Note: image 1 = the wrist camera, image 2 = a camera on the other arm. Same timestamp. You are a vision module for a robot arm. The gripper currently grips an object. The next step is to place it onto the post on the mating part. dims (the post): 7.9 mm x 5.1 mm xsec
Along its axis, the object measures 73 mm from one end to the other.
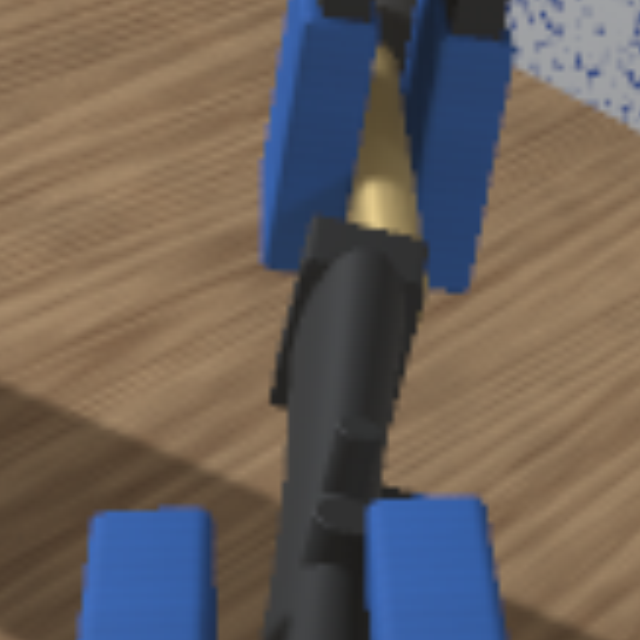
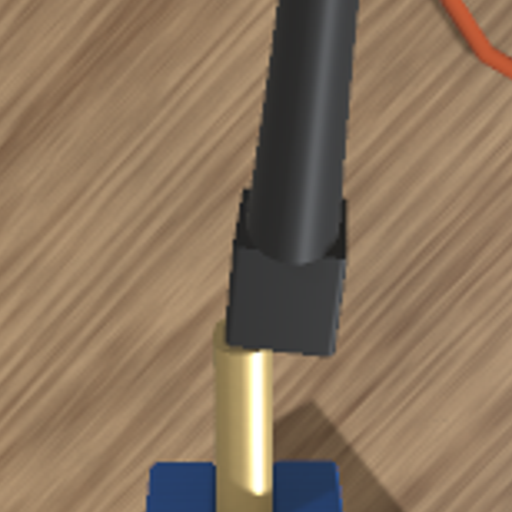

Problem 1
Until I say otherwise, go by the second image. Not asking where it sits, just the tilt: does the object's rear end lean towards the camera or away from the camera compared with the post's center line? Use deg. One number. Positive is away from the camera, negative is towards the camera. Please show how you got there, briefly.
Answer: Leading end at (281, 318)
20 mm back along its center line: (306, 99)
If it were straight, that would be at (282, 92)
The difference has a component of 5.4 px towards the camera
At about 3.28 px/mm, that's 5.4 / 3.28 = 1.6 mm
Its rear end leans asin(1.6 / 20) = 5° that way, so its leading end points away from the camera
=> -5

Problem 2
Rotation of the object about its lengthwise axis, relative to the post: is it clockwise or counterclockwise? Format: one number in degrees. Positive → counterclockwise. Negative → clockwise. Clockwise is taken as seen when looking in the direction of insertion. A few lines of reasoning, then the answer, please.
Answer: Across its leading end, its midline runs from (228, 312) to (335, 324)
Matched to the post, that would run from (228, 314) to (334, 322)
So it's rolled about 4° clockwise
=> -4

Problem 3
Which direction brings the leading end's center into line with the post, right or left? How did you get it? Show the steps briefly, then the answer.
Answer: Leading end at (281, 318), post at (242, 334)
Gap along the axis ≈ 1.9 mm
Pushed straight on, it lands at (281, 338)
Its miss has a component of 39.1 px right
Scale that way ≈ 11.54 px/mm
Offset = 39.1 / 11.54 = 3.4 mm
=> left

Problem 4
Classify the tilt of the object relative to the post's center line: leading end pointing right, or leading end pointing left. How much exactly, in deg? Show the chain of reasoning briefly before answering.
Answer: Leading end at (281, 318)
20 mm back along its center line: (306, 99)
If it were straight, that would be at (282, 92)
The difference has a component of 24.5 px right
At about 12.45 px/mm, that's 24.5 / 12.45 = 2.0 mm
Its rear end leans asin(2.0 / 20) = 6° that way, so its leading end points left
=> 6 deg left

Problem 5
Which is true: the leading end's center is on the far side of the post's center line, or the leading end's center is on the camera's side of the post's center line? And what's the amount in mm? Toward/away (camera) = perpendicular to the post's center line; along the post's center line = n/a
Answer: 0.8 mm to the camera's side

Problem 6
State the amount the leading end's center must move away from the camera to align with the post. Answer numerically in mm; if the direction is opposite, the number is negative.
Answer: 0.8
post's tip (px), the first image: (392, 299)
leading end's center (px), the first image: (352, 296)
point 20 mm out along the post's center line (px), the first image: (408, 437)
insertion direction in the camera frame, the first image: [-0.09, -0.34, 0.93]
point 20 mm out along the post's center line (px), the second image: (240, 112)
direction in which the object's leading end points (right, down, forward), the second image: [-0.10, 0.91, 0.41]
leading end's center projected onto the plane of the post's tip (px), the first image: (351, 284)
